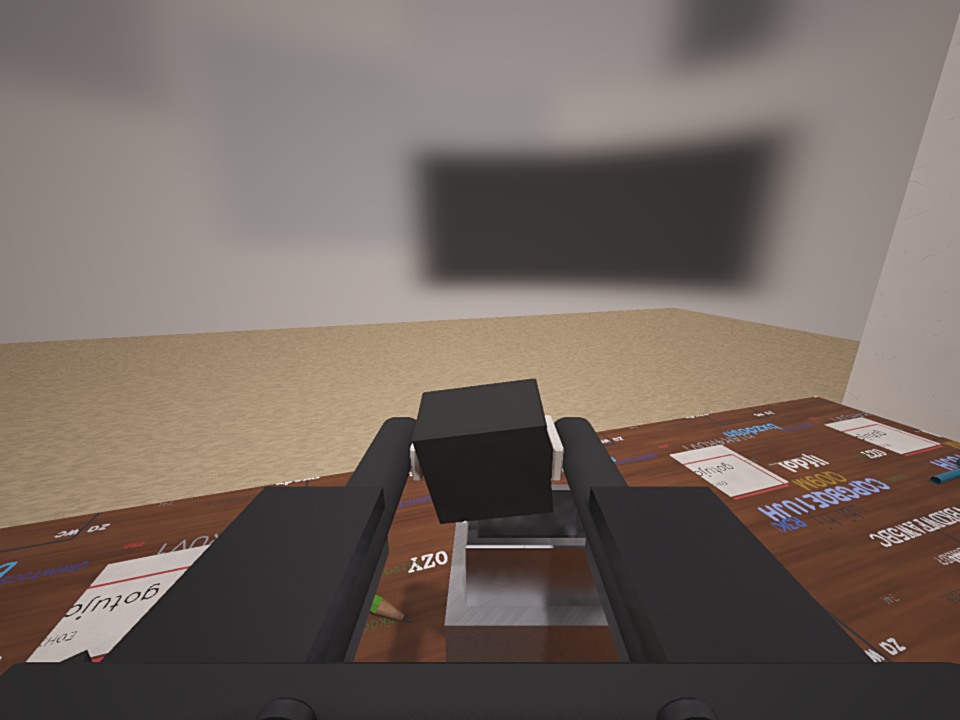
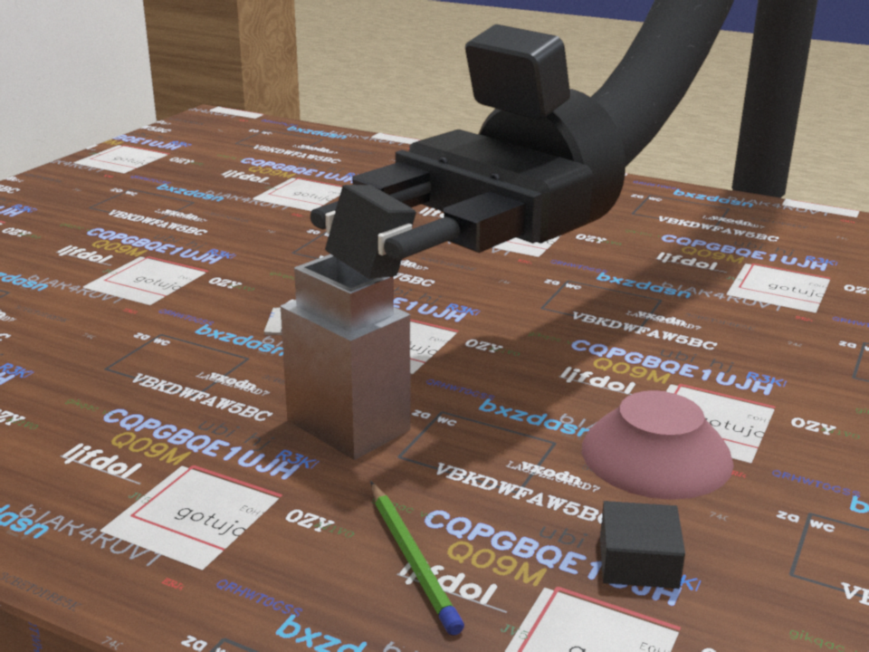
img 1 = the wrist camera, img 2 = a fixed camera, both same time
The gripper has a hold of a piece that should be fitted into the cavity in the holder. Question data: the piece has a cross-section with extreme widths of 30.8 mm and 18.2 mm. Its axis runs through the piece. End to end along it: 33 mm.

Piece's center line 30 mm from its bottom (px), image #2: (378, 203)
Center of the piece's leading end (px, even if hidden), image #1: (495, 492)
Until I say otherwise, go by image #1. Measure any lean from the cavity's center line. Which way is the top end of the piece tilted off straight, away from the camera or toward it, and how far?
Toward the camera, 16 degrees
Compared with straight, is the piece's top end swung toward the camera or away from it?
The top end is swung toward the camera.
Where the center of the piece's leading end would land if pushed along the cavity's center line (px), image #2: (360, 278)
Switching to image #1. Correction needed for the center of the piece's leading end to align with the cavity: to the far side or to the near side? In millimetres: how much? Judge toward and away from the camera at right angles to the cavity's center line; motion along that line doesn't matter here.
Far side, 1.4 mm
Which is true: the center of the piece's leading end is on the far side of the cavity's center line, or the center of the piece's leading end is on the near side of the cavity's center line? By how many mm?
Near side, 1.4 mm
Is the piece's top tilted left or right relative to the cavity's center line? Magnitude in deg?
Left, 7 degrees
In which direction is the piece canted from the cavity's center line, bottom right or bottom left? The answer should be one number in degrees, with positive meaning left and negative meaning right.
-7
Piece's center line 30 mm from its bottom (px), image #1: (479, 413)
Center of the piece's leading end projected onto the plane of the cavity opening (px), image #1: (495, 512)
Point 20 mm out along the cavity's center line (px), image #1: (536, 452)
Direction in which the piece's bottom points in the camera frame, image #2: [-0.29, 0.89, 0.36]
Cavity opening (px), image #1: (533, 511)
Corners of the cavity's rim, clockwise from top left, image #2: (303, 267), (336, 255), (384, 275), (350, 288)
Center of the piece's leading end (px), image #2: (360, 264)
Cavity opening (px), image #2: (343, 271)
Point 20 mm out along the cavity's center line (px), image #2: (342, 231)
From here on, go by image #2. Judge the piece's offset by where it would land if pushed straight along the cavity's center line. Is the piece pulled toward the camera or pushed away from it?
pulled
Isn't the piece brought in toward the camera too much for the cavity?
Yes
